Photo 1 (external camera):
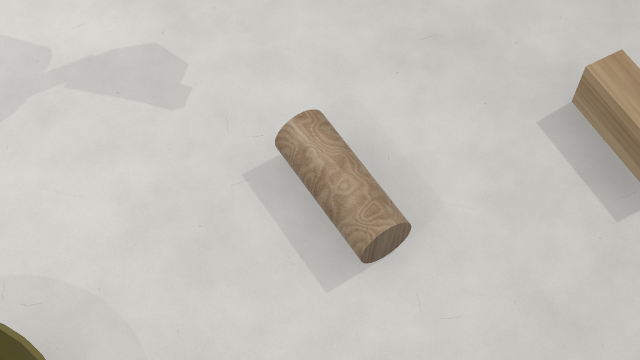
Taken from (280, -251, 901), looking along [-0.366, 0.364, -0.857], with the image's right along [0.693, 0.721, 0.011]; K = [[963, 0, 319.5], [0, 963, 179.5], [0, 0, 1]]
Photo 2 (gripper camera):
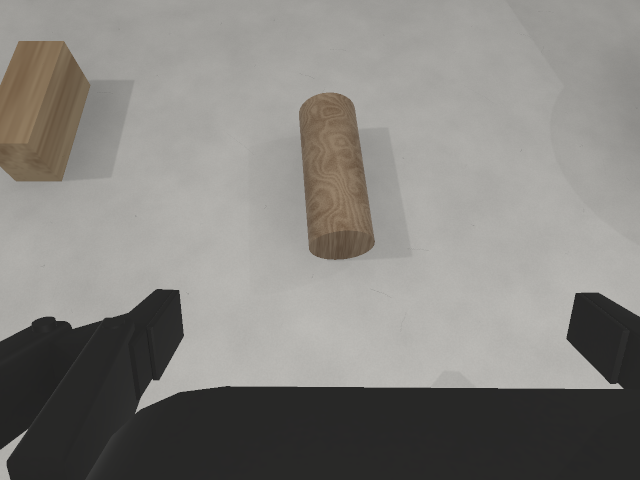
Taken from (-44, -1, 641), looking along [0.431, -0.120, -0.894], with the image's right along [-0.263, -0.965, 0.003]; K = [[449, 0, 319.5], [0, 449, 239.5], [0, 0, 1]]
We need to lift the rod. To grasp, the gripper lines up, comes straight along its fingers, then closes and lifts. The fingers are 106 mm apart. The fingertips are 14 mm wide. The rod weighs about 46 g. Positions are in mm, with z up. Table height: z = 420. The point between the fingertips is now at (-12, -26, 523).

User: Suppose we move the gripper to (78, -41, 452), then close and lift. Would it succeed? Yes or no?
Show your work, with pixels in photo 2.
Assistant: Open fingertips: (226, 180) and (436, 182)
Their height above the table: 32 mm
Way in: clear.
The fingers overlap it by 9 mm from their tips.
They meet a corner or a slope.
That's too steep for friction to hold.
Answer: No
